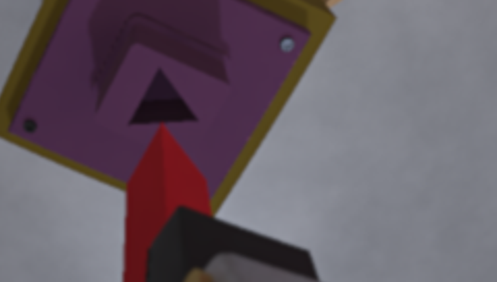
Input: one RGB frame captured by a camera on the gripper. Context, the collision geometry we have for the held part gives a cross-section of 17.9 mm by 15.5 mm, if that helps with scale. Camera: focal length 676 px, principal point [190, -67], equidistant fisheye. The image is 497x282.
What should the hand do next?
It's lined up and straight, so slide it straight in.
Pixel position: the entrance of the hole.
[162, 104]
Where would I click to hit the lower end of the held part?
[164, 160]
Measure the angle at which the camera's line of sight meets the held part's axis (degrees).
31°
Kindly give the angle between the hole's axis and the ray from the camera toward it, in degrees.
27°
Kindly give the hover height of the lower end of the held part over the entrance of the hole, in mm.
28.4 mm
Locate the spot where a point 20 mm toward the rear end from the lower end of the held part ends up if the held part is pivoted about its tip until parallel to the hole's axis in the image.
[167, 213]
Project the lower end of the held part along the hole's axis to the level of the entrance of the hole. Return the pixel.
[162, 104]
